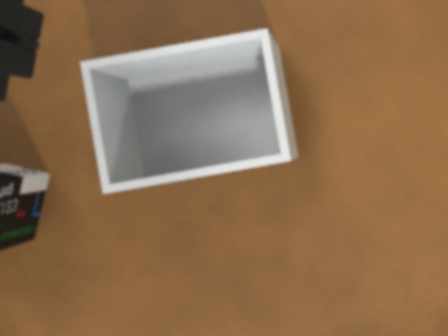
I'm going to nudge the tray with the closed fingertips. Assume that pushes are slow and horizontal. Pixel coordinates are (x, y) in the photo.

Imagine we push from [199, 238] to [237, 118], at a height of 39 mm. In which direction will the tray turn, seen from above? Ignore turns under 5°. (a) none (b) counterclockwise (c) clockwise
b
